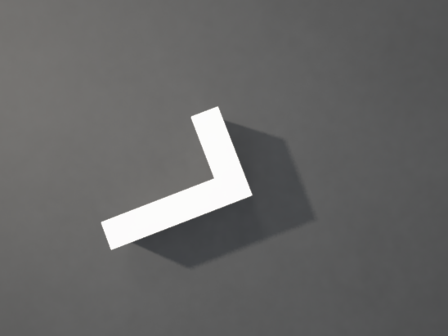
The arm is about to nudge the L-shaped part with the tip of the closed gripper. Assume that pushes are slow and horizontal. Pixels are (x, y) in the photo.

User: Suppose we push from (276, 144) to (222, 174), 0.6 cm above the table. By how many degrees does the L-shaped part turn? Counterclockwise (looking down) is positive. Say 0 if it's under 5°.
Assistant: 0
